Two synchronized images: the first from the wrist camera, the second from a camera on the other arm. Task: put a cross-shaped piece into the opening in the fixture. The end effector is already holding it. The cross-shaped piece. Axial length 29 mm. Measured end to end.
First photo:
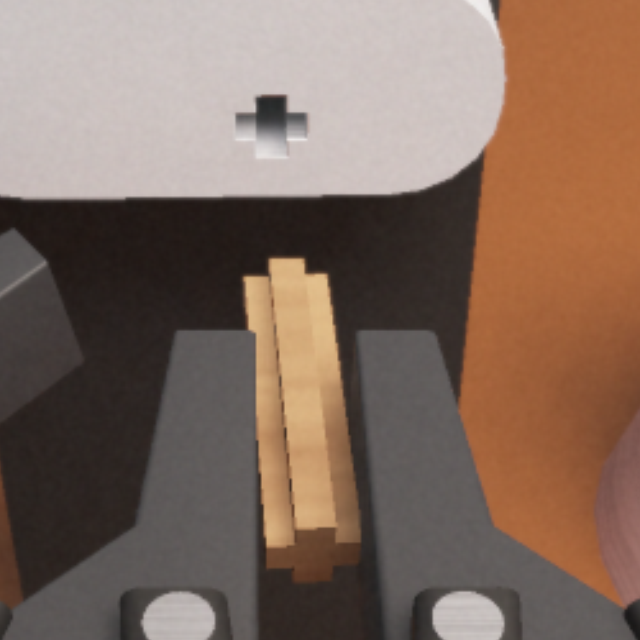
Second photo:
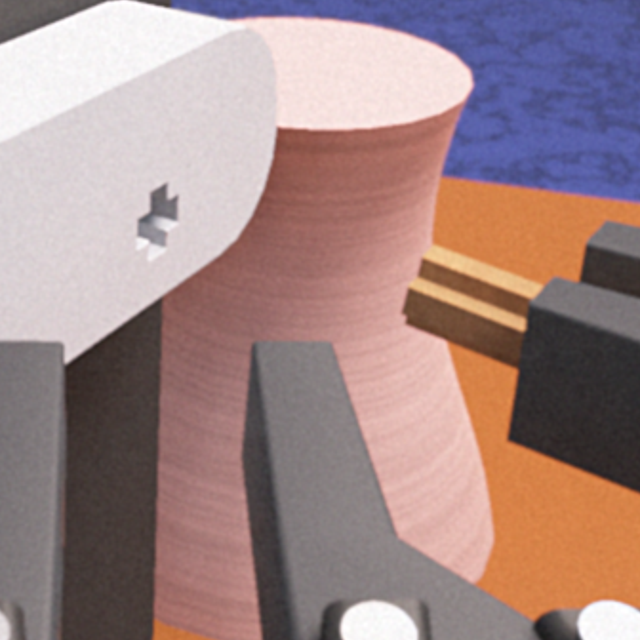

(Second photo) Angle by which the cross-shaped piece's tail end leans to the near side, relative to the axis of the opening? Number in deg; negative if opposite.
-6
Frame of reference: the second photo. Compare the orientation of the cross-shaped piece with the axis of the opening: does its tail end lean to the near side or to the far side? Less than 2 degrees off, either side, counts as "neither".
Far side
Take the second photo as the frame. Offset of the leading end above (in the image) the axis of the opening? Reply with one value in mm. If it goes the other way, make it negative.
1.4
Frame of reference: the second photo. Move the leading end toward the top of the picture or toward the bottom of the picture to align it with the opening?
Down
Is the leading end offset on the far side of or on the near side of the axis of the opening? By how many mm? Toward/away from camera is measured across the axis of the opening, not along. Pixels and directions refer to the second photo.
0.3 mm to the far side
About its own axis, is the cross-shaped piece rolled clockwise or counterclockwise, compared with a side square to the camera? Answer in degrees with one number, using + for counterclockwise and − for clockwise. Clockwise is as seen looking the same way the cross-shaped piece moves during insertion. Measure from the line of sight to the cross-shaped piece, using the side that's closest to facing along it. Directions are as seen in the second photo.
29
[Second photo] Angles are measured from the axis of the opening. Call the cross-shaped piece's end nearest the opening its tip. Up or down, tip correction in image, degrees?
Down 5°
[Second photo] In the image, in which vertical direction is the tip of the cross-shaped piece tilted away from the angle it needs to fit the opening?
Up
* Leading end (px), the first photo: (285, 287)
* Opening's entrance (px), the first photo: (271, 126)
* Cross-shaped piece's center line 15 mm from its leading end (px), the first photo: (299, 415)
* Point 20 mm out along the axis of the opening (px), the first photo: (273, 237)
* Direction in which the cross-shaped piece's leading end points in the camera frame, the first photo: [-0.08, -0.69, 0.72]
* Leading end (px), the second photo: (418, 284)
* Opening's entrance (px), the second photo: (158, 221)
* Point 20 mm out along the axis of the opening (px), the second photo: (328, 272)
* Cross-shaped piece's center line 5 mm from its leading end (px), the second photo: (468, 304)
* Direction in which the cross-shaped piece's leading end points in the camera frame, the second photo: [-0.85, -0.35, 0.40]
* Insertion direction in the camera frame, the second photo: [-0.83, -0.26, 0.50]
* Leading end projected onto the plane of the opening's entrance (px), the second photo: (163, 209)
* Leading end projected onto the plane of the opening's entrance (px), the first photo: (279, 118)
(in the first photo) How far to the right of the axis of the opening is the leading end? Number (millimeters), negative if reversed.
1.0
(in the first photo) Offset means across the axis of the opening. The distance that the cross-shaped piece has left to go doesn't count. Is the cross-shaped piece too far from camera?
No
